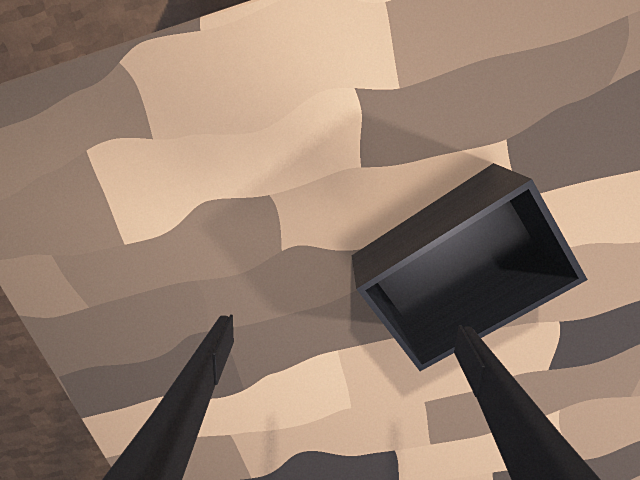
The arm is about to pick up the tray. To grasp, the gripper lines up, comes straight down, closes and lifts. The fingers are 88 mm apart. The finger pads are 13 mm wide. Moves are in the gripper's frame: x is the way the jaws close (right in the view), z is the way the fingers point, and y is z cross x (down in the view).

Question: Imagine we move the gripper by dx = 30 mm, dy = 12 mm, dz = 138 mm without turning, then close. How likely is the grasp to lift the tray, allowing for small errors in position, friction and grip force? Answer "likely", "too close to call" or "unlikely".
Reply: likely
